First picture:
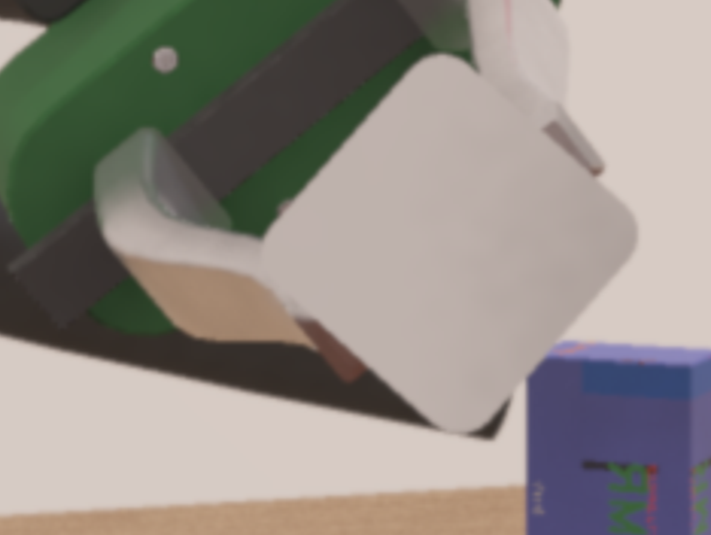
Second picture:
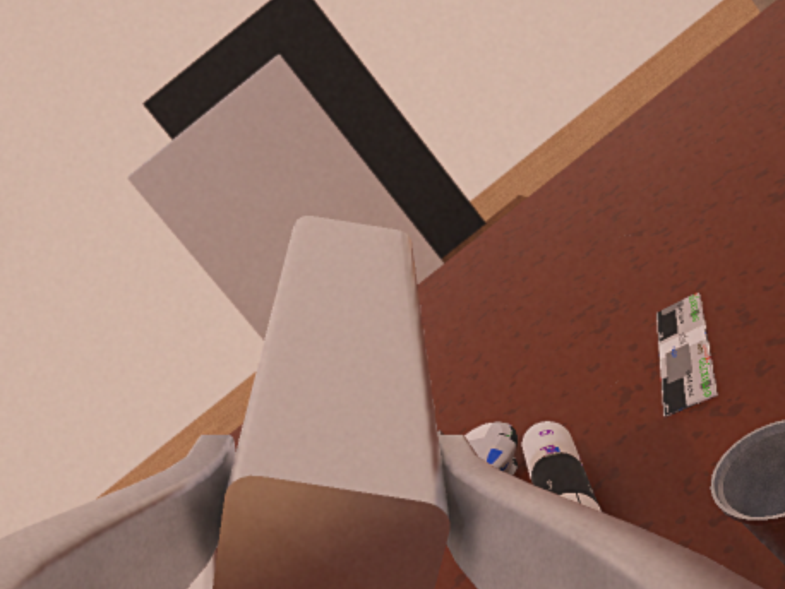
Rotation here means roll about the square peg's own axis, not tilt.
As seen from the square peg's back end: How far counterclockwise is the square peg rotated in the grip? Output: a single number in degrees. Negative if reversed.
-9.0
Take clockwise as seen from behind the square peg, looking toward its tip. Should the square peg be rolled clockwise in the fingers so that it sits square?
no
